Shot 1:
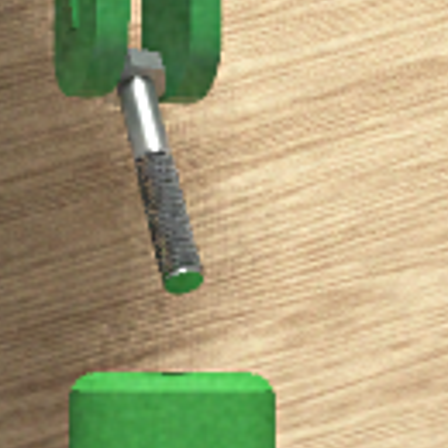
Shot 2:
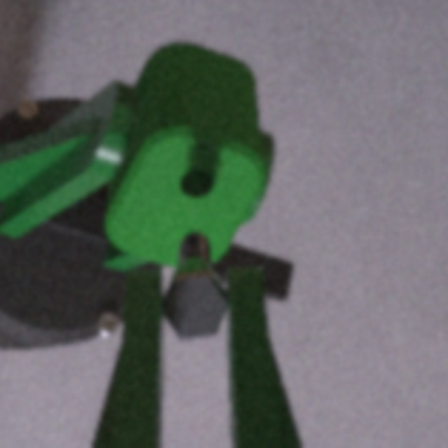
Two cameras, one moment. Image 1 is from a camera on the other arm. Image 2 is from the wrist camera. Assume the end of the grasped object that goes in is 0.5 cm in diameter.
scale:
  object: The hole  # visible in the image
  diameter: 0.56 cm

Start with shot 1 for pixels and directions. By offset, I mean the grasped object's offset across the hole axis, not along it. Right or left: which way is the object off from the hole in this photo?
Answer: It's off to the right.
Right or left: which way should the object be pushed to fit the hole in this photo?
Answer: It should be pushed to the left.
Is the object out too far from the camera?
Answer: No
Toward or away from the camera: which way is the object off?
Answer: Toward the camera
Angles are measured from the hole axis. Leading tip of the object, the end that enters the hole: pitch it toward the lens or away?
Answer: Away
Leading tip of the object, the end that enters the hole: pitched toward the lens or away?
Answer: Toward the lens
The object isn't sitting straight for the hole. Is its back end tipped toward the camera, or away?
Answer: Away
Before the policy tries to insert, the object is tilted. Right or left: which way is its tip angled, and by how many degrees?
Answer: Right, 12 degrees
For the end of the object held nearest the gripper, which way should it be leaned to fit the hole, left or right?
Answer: right
